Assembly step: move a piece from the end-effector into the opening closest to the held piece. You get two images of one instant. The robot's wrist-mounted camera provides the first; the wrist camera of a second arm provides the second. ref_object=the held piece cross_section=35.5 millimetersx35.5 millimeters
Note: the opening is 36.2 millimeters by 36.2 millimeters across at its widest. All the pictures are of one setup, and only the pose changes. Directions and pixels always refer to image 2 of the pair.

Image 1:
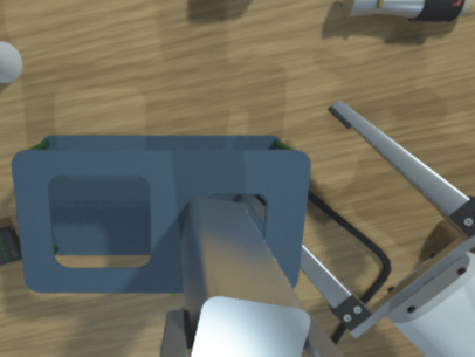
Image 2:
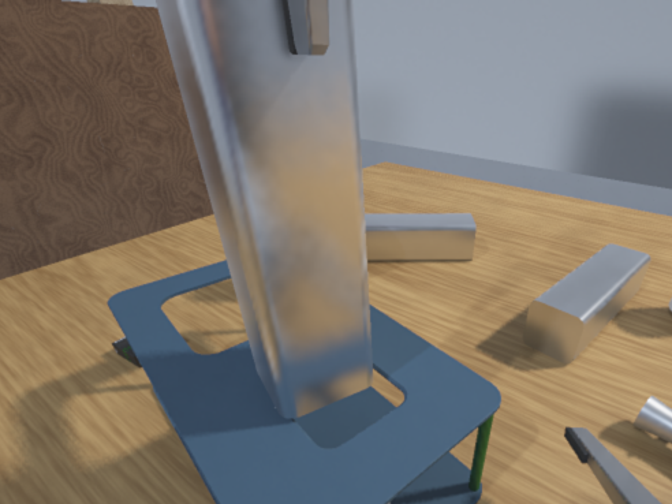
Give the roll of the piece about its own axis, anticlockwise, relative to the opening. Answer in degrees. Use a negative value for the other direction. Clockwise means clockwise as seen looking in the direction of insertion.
-9

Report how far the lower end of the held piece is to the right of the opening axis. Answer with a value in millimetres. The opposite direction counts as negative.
-8.1

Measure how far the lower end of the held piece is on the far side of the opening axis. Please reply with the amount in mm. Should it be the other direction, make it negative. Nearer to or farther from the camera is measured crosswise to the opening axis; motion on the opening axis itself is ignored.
11.5

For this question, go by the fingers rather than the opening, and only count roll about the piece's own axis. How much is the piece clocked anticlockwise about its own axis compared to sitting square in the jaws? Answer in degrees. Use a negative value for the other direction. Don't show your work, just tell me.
-9

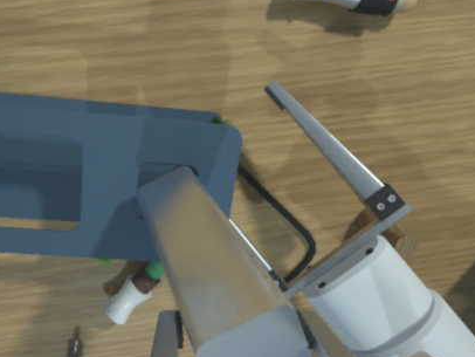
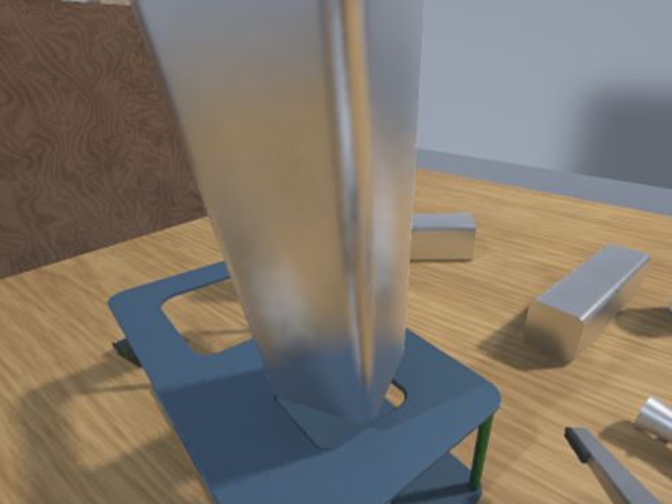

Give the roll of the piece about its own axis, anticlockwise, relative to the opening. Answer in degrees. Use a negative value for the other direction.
30

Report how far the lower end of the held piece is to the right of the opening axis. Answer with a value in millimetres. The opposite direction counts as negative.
1.6

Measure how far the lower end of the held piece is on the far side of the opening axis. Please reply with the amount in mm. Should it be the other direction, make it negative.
-2.4

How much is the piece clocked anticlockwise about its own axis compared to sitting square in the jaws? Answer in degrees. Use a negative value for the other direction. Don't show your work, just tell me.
24

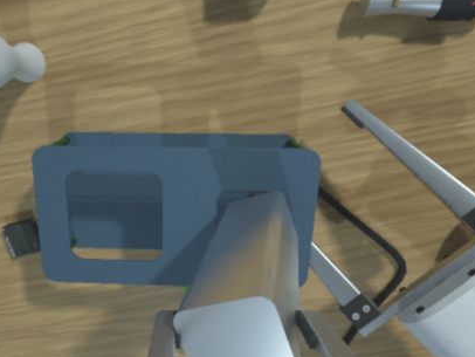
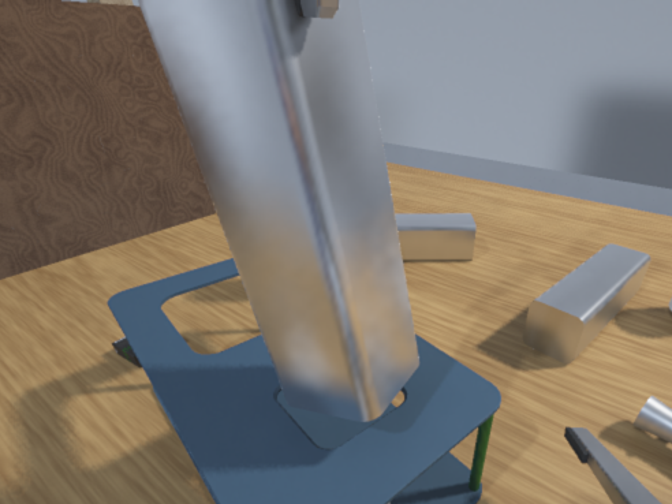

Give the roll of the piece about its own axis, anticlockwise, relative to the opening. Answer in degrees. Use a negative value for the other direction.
22

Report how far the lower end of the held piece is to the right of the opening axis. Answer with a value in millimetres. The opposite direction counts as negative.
5.6

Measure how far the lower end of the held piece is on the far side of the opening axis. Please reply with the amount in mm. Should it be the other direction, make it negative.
-6.1

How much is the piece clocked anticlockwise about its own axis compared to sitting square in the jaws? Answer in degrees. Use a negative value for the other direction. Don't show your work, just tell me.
22

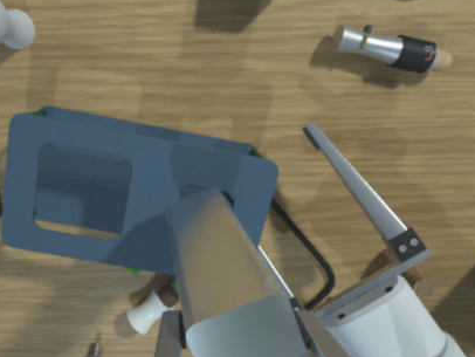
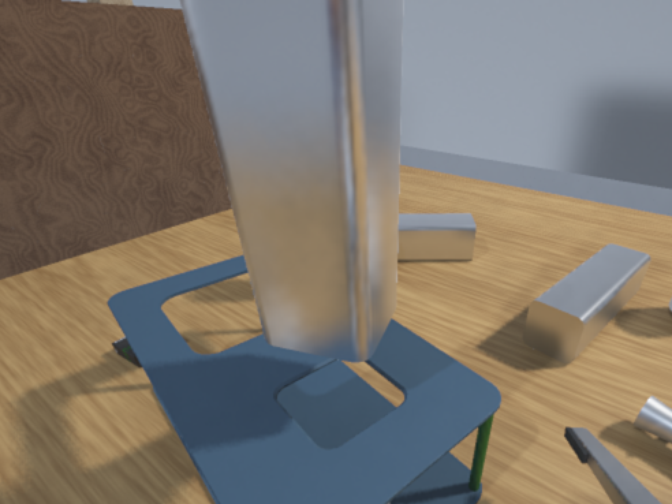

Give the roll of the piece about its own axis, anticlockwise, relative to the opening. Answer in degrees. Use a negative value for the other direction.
33

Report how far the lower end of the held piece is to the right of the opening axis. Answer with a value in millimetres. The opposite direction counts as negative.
1.4

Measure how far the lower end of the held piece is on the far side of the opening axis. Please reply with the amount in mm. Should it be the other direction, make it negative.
7.1

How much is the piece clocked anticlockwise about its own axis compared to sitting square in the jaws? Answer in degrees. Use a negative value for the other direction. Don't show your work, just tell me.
22

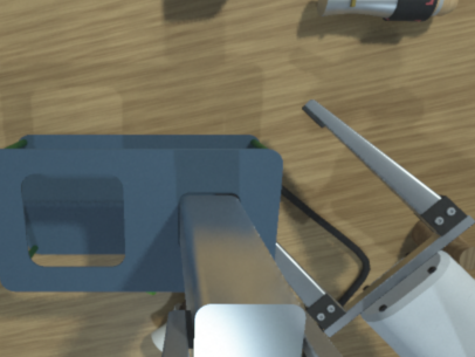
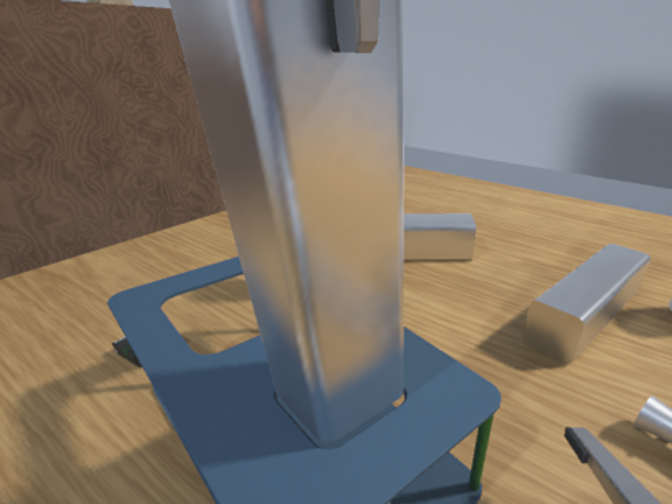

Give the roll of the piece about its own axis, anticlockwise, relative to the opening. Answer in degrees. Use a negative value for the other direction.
0

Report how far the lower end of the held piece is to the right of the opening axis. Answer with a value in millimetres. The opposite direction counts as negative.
0.0

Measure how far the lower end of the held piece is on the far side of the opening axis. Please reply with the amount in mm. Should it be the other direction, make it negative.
0.0

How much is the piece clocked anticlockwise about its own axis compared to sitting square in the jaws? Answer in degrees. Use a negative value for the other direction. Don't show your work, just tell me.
0
